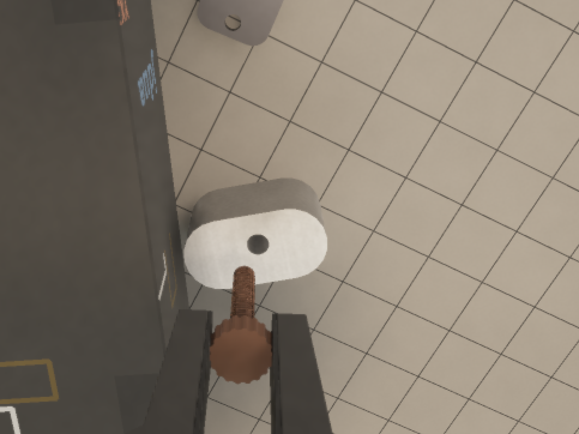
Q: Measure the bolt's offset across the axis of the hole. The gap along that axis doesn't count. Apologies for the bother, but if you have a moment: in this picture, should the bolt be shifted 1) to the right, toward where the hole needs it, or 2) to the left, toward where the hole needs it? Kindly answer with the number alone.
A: 1
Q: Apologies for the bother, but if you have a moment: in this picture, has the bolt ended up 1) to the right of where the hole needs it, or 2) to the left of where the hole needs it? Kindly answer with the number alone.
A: 2
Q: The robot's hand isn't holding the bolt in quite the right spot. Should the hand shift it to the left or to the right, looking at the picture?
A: It should shift it to the right.
